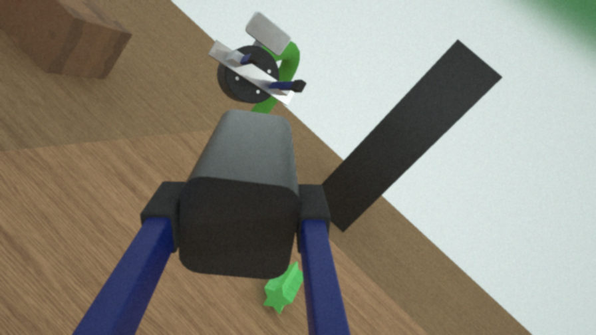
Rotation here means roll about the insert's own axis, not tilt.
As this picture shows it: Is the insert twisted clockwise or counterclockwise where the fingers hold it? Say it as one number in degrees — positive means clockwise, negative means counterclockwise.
7
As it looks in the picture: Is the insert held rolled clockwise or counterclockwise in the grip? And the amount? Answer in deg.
clockwise, 7°
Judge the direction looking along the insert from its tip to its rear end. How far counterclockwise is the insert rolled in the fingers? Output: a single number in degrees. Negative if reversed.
7
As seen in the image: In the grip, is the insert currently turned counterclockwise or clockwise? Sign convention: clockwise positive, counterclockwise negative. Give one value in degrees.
7
